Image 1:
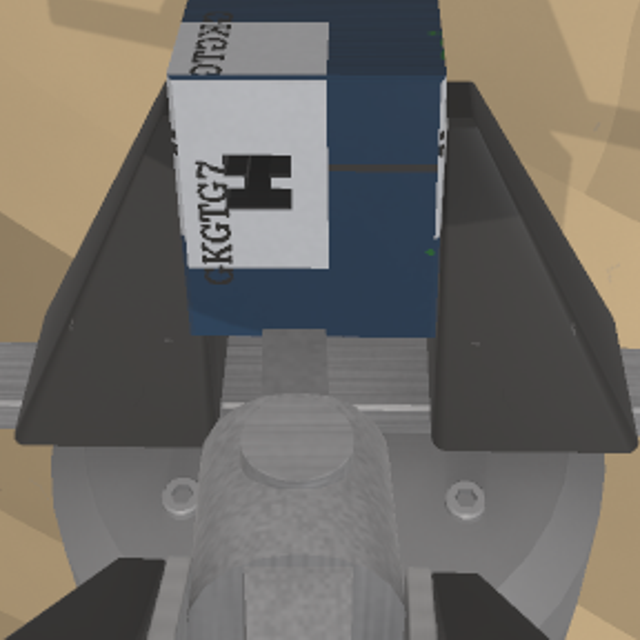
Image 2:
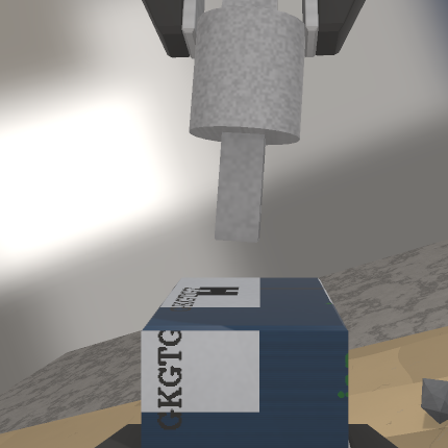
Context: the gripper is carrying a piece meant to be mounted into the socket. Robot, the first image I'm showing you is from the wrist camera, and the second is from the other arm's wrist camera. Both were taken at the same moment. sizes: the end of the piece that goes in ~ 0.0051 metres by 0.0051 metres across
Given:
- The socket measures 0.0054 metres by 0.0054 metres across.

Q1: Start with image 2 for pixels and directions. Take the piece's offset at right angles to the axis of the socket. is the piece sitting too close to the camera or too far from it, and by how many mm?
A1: too close to the camera, 11.1 mm
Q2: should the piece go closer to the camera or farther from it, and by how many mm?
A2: farther from the camera, 11.1 mm
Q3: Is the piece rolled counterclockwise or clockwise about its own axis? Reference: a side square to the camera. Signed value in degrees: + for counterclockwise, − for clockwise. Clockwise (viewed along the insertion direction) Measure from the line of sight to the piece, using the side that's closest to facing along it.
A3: -4
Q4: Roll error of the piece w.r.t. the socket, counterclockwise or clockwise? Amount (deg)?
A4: clockwise, 2 deg
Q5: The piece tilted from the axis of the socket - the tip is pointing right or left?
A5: left
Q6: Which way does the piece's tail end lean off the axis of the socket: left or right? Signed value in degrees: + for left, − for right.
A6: -4
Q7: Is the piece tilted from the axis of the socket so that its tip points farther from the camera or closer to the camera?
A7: closer
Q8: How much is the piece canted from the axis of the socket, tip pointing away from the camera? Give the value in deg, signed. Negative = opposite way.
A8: -5
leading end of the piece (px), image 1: [293, 352]
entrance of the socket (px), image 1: [257, 182]
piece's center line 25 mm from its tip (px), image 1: [296, 613]
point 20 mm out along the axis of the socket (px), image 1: [234, 355]
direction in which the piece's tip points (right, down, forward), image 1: [-0.04, -0.41, 0.91]
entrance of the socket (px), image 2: [218, 291]
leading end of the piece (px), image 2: [237, 240]
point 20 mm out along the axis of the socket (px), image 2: [218, 150]
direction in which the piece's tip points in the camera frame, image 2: [-0.06, 0.99, -0.10]
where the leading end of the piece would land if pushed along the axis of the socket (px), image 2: [237, 310]
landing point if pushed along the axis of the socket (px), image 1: [299, 282]
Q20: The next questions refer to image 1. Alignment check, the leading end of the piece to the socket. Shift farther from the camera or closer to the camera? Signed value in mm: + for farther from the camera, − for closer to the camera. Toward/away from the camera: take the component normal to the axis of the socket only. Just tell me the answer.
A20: -10.5
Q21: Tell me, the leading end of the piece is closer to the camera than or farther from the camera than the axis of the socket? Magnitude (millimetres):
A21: farther, 10.5 mm
